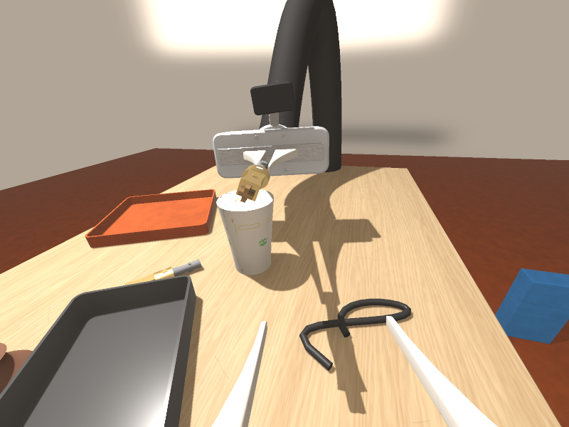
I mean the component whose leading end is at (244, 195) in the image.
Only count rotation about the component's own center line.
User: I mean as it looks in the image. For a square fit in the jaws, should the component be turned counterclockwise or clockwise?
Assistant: counterclockwise
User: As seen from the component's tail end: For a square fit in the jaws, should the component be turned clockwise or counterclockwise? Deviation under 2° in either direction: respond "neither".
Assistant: clockwise
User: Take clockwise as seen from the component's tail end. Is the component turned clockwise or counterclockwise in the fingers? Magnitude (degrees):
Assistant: counterclockwise, 25°
